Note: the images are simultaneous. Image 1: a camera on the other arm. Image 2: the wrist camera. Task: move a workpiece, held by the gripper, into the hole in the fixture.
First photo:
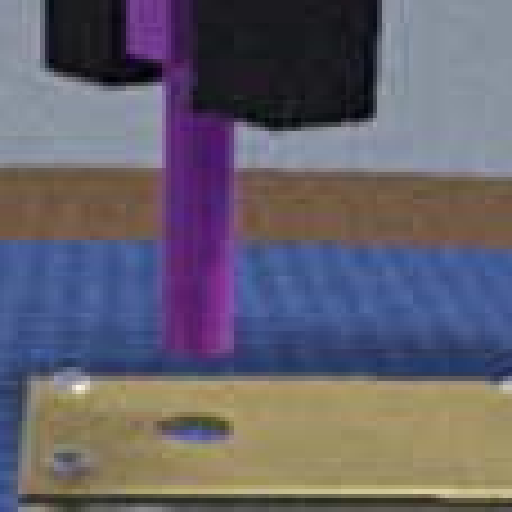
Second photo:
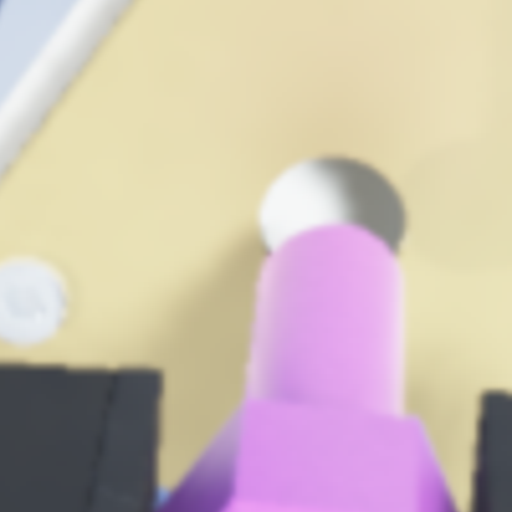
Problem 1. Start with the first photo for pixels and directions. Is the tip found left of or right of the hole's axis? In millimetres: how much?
0.2 mm left
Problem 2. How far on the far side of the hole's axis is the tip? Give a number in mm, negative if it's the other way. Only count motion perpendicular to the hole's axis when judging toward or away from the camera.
-0.2
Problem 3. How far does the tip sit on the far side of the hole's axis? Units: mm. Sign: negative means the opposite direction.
-0.2
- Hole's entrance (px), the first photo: (195, 427)
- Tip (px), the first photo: (196, 344)
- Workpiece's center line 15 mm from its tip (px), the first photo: (198, 221)
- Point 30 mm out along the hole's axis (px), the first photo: (201, 184)
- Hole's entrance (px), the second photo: (334, 226)
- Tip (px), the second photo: (330, 291)
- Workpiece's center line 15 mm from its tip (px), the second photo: (324, 388)
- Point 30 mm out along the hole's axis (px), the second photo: (325, 415)
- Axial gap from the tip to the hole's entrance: 10.6 mm
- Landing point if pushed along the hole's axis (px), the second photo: (333, 230)
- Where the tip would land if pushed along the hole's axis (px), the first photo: (194, 427)
